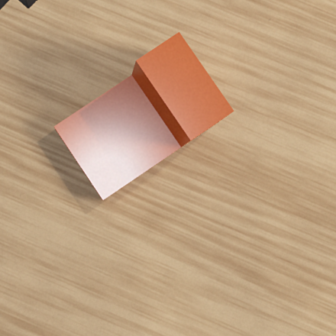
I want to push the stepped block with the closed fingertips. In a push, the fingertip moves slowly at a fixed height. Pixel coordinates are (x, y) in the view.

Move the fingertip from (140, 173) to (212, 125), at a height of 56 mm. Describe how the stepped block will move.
It slides, and turns counterclockwise by about 25° (seen from above).

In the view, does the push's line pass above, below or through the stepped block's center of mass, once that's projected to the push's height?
Below it

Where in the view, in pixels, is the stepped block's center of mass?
(157, 109)

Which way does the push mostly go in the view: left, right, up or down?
right
